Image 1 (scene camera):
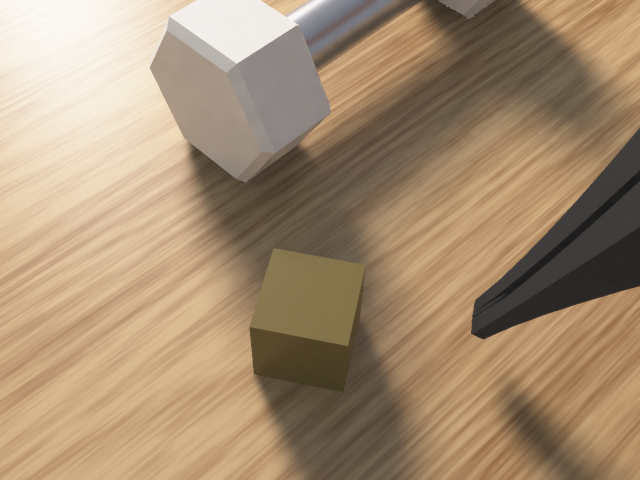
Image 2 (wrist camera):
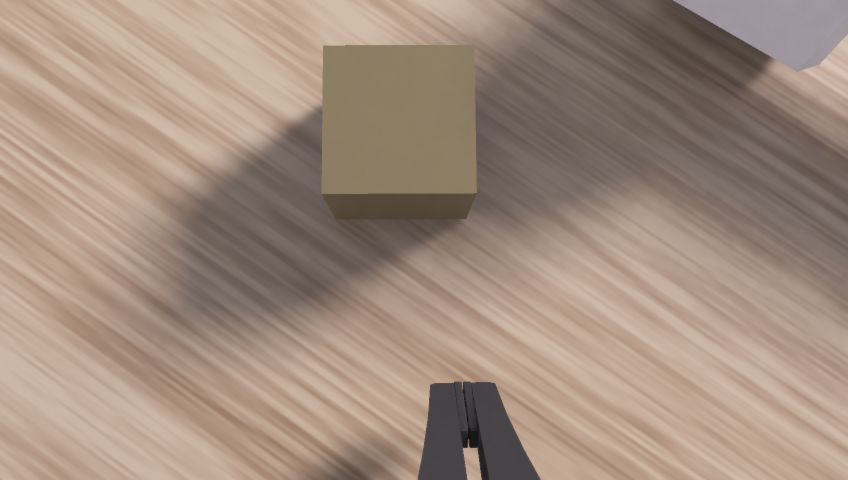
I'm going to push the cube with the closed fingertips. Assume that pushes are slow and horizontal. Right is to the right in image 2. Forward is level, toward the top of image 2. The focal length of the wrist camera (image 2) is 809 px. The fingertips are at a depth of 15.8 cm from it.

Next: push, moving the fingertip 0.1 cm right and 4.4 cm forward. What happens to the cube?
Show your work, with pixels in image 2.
The push goes from (462, 389) to (465, 169).
In image 2, it goes mostly up.
The center of mass is at (399, 138).
The push's line passes right of the center of mass.
Pushing up, right of the center of mass, turns it counterclockwise.
Answer: It slides, and turns counterclockwise by about 15° (seen from above).
